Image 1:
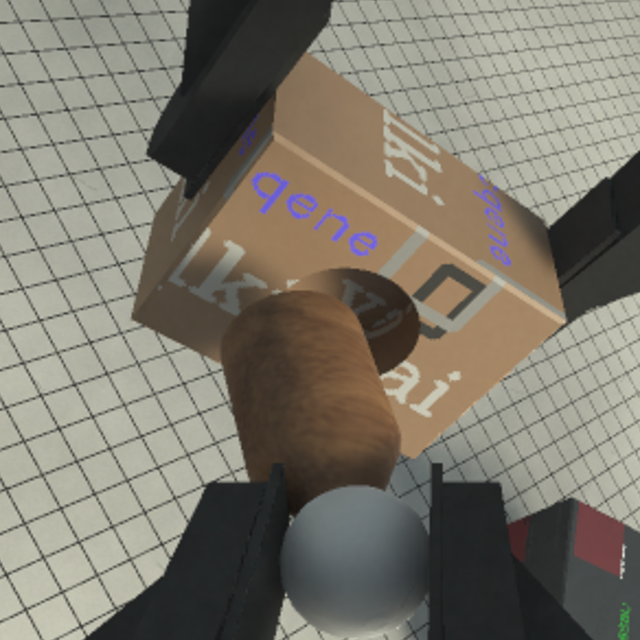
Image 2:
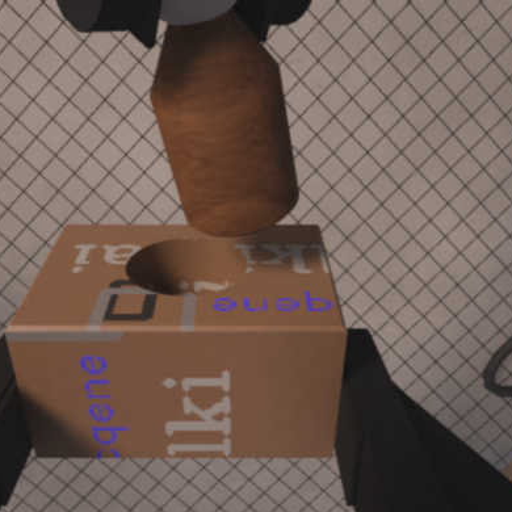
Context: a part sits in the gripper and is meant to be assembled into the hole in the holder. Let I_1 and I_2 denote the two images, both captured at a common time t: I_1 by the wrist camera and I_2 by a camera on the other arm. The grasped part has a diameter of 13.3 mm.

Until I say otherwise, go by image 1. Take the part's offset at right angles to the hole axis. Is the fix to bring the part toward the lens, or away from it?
Away from the lens, 4 mm.

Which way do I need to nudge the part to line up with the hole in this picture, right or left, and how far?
Right, 5 mm

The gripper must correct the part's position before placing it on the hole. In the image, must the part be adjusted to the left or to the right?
To the right

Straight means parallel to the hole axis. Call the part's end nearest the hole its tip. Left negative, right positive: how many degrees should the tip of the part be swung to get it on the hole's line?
13.4°

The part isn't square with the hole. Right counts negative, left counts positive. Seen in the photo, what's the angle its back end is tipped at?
-13.4°

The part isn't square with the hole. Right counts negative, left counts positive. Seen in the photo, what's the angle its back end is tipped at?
-13.4°
